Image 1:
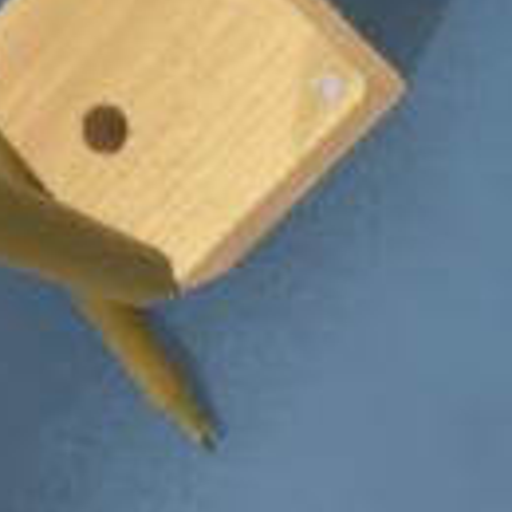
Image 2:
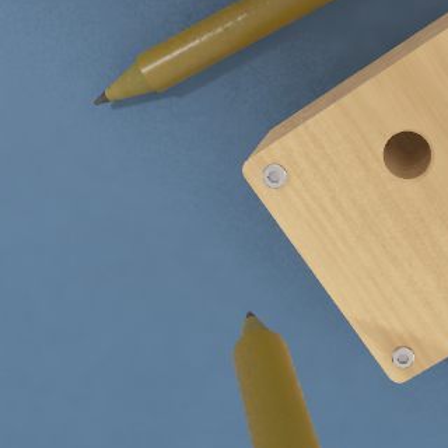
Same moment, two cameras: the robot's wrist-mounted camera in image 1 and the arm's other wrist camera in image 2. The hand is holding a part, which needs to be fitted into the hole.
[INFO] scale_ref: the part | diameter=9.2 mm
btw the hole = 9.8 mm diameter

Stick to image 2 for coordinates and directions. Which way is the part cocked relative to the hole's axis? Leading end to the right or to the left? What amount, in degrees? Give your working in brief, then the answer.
Leading end at (249, 313)
30 mm back along its center line: (274, 403)
If it were straight, that would be at (216, 387)
The difference has a component of 59.5 px to the right
At about 6.68 px/mm, that's 59.5 / 6.68 = 8.9 mm
Its tail end leans asin(8.9 / 30) = 17° that way, so its leading end points to the left
Answer: 17° left
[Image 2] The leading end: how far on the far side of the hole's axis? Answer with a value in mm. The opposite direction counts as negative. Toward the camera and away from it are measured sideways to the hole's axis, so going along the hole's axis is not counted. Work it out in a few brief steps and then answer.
Image 2: leading end at (249, 313), hole at (407, 155)
Image 1: leading end at (178, 289), hole at (103, 130)
Let g be the gap along the axis, d the offset away from image 2's camera, and s the offset to the right in image 2
s ≈ -20.2 mm
In image 2 it looks 29.3 mm out along the axis: 0.21 g + 0.94 d + 0.25 s = 29.3
In image 1 it looks -9.2 mm out along the axis: 0.45 g - 0.88 d - 0.17 s = -9.2
Solving: g = 30.2 mm, d = 29.8 mm
Answer: 29.8
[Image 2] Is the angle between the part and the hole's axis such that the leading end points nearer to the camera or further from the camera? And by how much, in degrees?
2° nearer
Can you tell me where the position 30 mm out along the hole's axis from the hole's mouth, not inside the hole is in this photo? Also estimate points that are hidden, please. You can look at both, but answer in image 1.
(21, 137)
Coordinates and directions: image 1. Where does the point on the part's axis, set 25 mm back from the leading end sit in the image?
(118, 266)
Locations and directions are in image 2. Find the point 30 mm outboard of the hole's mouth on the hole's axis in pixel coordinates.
(405, 192)
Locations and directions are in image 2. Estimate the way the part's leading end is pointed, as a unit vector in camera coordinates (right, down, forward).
[-0.29, -0.48, 0.83]
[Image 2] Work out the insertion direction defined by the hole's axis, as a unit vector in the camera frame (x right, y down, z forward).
[-0.02, -0.39, 0.92]
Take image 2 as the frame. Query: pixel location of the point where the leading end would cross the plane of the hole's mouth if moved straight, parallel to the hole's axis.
(273, 260)
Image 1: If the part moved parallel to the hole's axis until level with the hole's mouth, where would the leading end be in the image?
(242, 260)
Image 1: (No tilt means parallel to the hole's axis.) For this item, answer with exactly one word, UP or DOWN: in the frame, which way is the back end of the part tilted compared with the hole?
UP
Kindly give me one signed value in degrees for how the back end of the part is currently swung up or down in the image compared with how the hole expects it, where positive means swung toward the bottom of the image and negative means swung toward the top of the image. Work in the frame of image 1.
-16°
